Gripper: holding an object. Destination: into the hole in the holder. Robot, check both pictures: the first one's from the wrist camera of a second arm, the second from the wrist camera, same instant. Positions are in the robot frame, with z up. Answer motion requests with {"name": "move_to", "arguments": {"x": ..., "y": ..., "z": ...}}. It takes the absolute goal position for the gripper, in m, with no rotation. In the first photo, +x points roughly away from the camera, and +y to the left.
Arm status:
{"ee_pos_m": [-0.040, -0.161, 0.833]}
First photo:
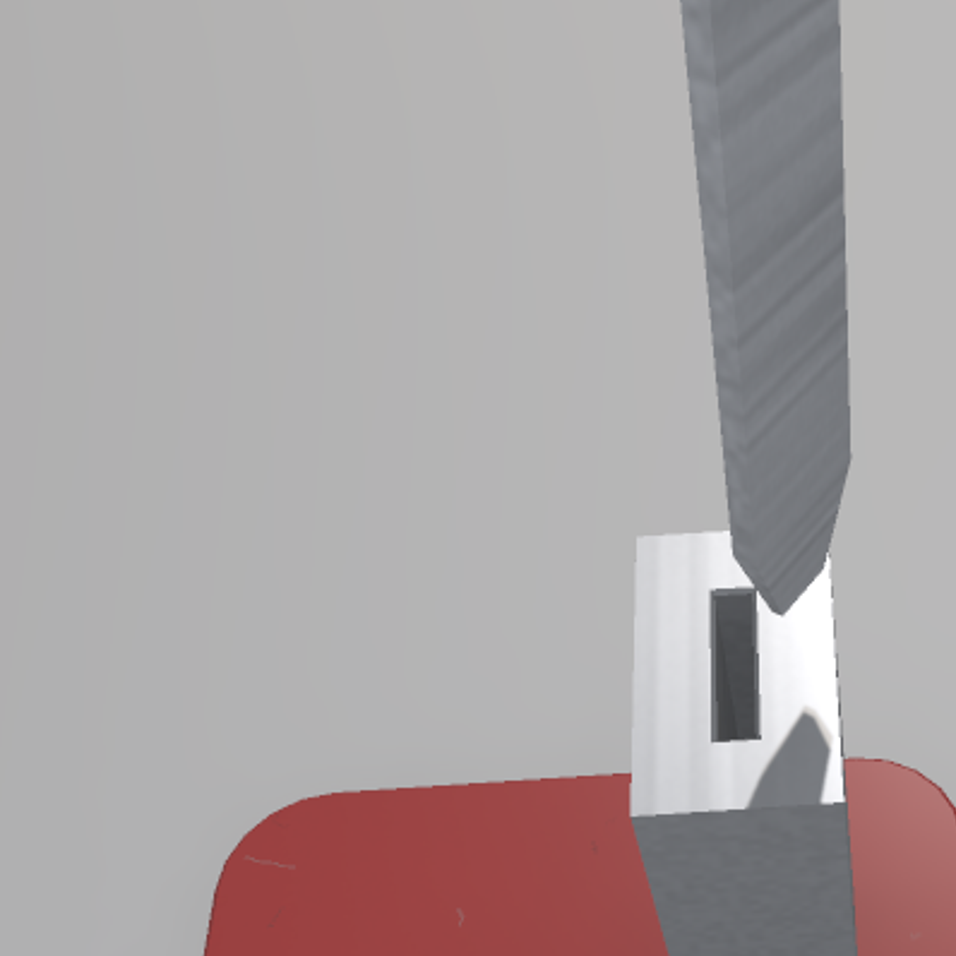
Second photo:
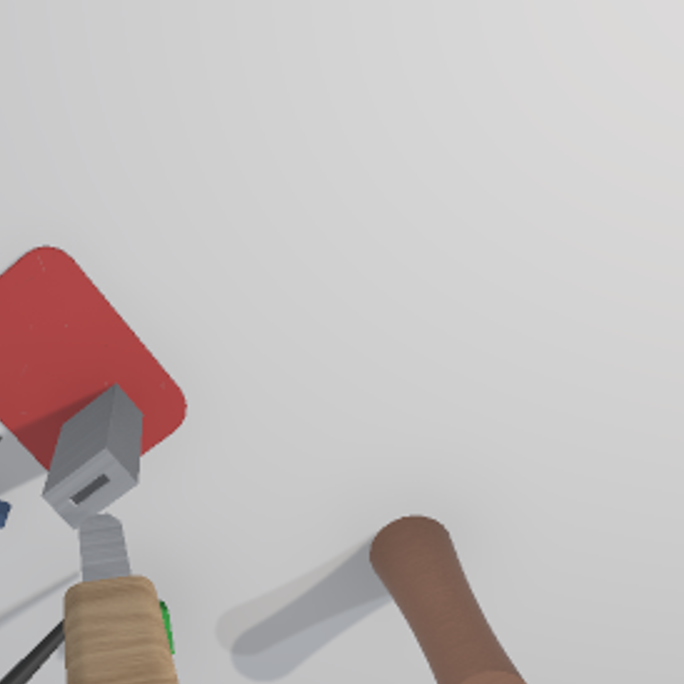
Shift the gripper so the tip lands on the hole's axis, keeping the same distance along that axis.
{"name": "move_to", "arguments": {"x": -0.040, "y": -0.156, "z": 0.833}}

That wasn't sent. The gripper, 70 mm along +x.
{"name": "move_to", "arguments": {"x": 0.030, "y": -0.161, "z": 0.833}}
